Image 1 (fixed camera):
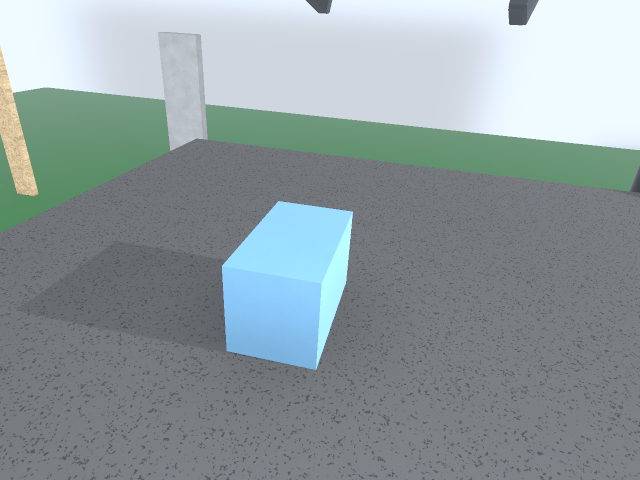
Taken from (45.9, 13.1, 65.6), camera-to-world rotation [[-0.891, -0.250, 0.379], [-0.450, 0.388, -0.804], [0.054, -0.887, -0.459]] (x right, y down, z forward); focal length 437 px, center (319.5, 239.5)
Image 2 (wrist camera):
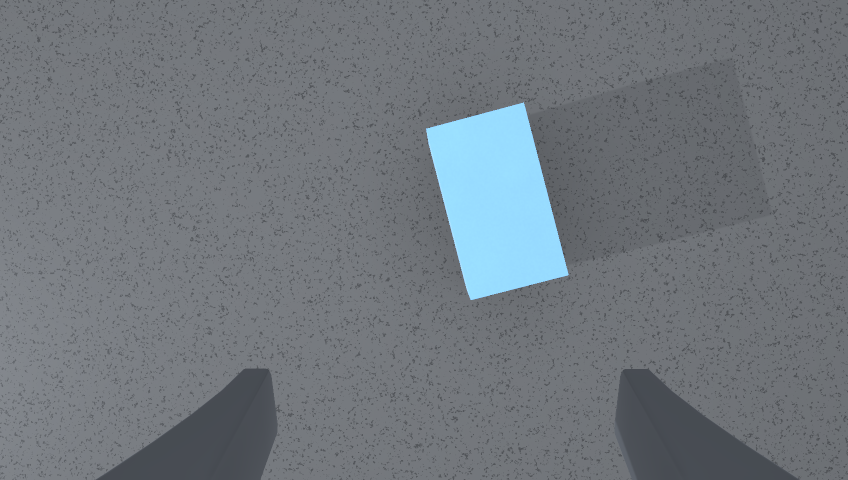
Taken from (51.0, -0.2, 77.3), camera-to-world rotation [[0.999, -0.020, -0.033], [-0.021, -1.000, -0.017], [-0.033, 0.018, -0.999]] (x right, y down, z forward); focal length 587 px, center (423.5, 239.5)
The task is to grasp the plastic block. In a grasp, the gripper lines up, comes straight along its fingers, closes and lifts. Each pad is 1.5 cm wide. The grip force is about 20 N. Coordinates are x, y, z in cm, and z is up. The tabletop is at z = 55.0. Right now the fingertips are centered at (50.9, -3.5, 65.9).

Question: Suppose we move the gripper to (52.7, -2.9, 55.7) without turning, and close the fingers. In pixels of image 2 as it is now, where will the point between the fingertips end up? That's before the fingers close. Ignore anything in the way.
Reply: (492, 302)

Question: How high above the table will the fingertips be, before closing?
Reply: 0.7 cm

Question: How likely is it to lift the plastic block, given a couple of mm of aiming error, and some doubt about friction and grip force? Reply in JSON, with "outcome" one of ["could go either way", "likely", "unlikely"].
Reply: {"outcome": "unlikely"}
